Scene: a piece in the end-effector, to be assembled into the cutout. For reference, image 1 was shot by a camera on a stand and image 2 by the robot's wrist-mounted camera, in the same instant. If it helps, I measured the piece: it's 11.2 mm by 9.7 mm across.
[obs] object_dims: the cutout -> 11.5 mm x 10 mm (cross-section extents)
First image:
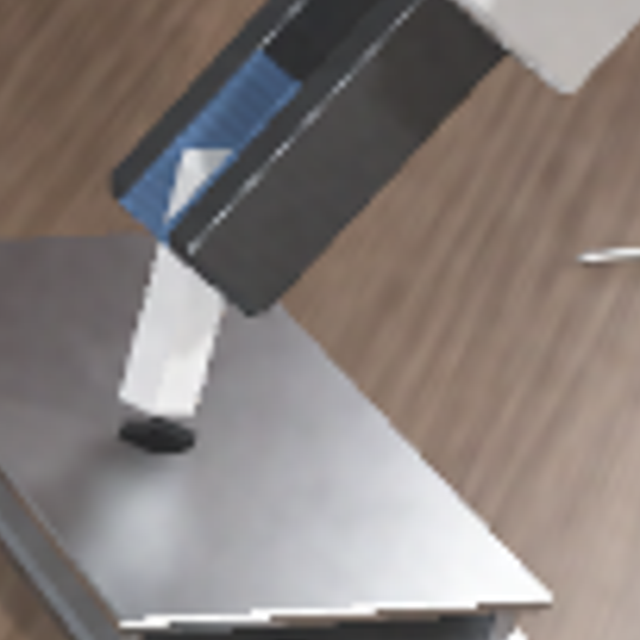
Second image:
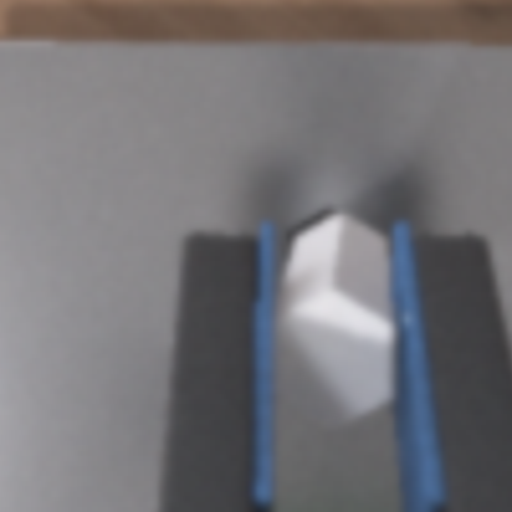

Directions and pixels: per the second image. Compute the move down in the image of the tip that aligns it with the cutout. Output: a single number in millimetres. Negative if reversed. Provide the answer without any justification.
0.1
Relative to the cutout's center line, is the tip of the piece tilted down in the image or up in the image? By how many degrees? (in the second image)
2° up
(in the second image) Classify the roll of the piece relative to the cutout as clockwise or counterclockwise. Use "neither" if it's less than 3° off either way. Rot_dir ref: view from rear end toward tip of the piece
neither
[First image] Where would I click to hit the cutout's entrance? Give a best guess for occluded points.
[157, 435]
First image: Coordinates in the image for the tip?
[158, 396]
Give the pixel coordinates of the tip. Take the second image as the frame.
[342, 264]
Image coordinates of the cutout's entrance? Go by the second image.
[329, 257]
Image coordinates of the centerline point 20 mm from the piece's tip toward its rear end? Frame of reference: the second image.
[336, 313]
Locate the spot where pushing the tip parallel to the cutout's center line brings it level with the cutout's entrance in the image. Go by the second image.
[342, 256]
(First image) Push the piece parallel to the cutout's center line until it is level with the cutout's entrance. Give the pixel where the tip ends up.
[151, 430]
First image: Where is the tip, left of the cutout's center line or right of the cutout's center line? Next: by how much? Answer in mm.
0.8 mm left
